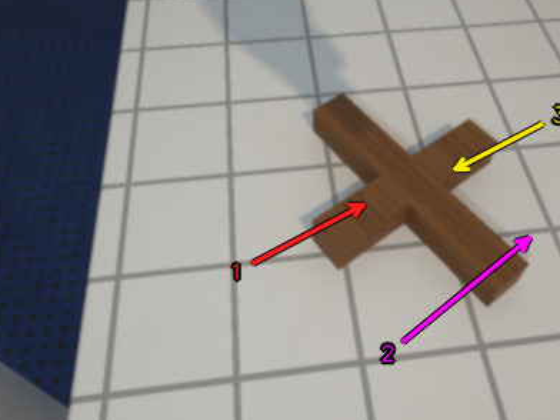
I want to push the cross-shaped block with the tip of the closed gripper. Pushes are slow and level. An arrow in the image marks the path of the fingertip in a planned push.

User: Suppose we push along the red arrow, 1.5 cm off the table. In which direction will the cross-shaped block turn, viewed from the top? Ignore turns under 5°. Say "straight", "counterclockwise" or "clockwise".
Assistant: straight
